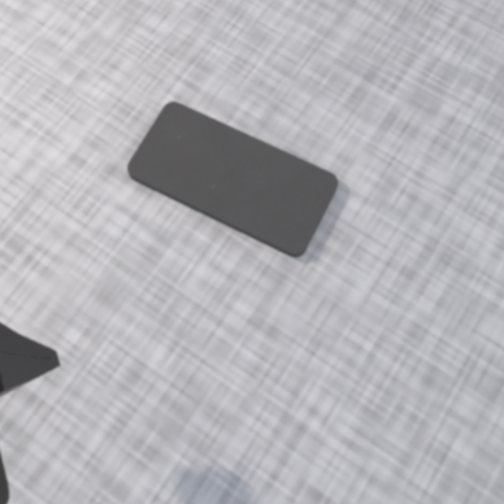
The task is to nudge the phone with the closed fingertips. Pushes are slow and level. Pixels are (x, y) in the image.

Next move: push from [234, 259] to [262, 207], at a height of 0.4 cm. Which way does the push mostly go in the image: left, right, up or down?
up

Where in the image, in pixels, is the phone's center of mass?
[232, 176]

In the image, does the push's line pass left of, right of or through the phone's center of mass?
Right of it

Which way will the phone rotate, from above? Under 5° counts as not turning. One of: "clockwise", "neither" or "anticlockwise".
anticlockwise
